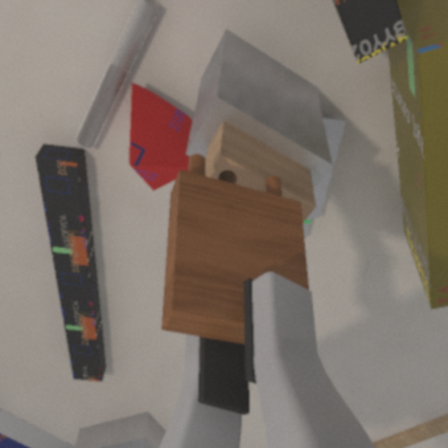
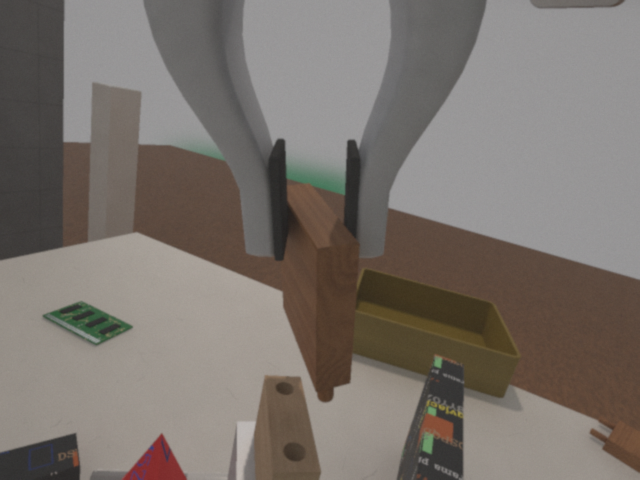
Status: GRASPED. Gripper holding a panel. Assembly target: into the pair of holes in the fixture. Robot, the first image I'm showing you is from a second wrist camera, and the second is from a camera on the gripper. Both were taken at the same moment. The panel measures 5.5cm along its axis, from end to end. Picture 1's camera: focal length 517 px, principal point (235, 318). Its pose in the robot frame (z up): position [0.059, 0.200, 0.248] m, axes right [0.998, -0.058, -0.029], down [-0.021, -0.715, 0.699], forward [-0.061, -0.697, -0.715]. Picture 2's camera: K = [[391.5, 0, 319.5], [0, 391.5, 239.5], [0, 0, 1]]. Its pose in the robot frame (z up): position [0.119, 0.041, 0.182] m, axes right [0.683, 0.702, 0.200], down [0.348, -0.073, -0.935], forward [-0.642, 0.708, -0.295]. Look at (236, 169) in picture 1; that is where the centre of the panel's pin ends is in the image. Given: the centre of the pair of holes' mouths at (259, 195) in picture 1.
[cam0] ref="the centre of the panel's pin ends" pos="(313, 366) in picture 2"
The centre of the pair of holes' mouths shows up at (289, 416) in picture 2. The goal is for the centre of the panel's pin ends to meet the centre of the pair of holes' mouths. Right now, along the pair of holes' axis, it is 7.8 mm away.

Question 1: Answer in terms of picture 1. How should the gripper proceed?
Tilt the panel's tail end 2.2° left and 16.4° to the near side, pivoting on its tip. Twist it 8.6° clockwise, as seen from its tail end. Shift the panel 8 mm right and 13 mm to the far side. Then guide it straight in.

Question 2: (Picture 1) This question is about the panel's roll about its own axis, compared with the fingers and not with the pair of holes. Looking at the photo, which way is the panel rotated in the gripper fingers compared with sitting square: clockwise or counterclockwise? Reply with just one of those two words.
counterclockwise

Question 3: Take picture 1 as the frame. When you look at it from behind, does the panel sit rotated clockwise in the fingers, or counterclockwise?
counterclockwise
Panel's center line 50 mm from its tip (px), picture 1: (238, 316)
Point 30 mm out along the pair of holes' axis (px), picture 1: (260, 251)
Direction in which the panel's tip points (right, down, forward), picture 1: [-0.01, -0.87, 0.49]
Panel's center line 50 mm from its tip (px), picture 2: (312, 227)
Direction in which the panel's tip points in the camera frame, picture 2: [-0.01, 0.87, 0.50]
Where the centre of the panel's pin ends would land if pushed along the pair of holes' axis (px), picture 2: (308, 386)
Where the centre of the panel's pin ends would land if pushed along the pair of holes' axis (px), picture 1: (236, 156)
